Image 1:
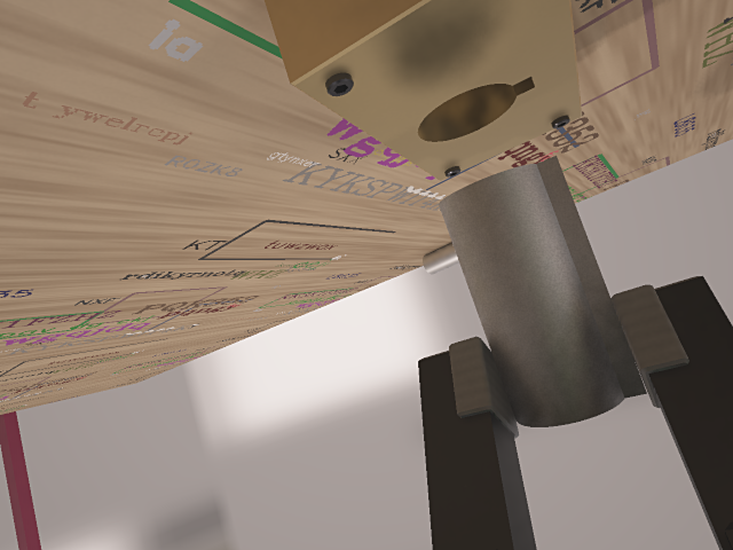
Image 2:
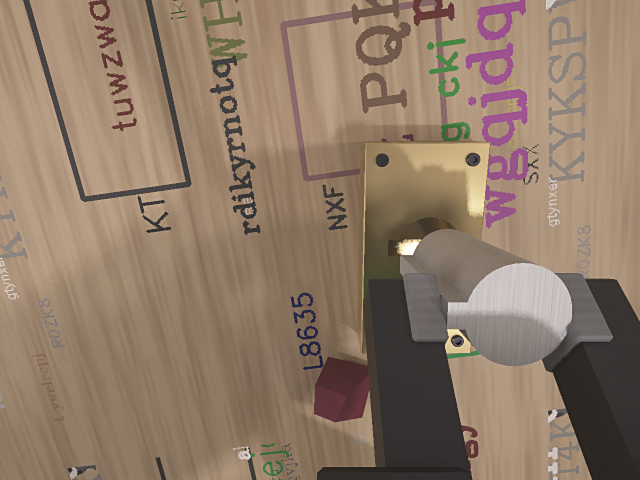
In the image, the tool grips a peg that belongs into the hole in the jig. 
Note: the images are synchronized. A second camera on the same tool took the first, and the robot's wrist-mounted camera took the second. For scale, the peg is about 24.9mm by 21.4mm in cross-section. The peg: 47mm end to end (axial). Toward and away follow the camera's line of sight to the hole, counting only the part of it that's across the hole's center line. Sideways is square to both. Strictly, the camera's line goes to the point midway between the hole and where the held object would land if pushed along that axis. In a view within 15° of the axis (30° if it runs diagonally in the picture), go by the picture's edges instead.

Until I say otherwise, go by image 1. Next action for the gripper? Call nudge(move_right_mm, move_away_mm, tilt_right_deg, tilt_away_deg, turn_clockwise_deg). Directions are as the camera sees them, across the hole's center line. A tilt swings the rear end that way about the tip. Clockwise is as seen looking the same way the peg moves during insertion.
nudge(1.0, 0.2, 0, -5, 0)
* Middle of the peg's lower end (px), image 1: (487, 186)
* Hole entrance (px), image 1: (466, 115)
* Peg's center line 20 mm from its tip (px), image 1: (521, 277)
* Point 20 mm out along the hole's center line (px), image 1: (498, 201)
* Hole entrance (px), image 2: (429, 248)
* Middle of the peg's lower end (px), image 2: (445, 263)
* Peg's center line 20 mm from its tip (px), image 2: (469, 280)
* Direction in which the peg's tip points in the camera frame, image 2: [-0.01, -0.17, 0.99]
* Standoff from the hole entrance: 16 mm
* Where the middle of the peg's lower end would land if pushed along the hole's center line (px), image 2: (432, 248)
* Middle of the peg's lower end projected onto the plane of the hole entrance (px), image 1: (462, 116)
